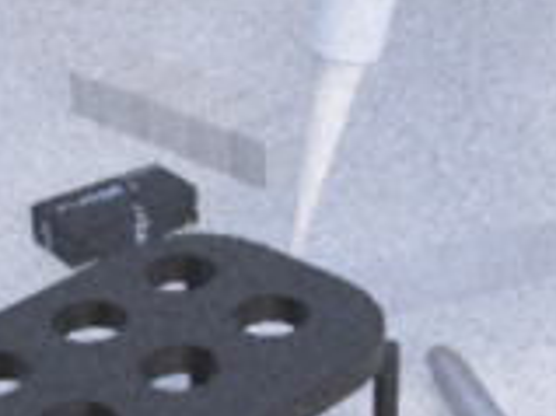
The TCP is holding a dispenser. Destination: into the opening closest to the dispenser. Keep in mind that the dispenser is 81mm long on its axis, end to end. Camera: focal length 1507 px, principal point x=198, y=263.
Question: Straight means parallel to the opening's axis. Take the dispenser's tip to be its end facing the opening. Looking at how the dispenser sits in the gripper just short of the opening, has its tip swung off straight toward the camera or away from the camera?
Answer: Its tip has swung 3° away from the camera.

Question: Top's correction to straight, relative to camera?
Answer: 3° away from the camera.

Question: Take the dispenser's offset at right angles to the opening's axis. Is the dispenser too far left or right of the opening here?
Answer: right

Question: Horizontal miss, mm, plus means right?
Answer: 4.0 mm

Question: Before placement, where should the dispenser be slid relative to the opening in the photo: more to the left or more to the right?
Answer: It should be slid more to the left.

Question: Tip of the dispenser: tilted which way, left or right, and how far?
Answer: 12° to the left

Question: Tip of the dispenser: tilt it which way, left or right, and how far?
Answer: 12° to the right
